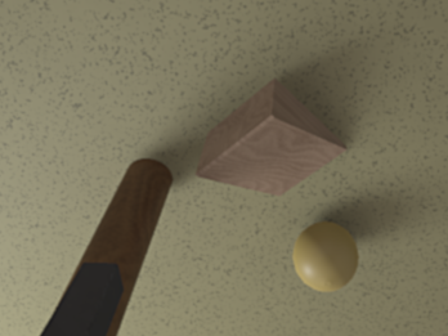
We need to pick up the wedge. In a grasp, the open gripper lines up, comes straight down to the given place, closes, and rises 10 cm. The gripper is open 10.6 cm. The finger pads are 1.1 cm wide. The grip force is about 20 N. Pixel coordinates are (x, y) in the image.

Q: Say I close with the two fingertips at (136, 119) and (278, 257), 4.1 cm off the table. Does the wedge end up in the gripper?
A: No.
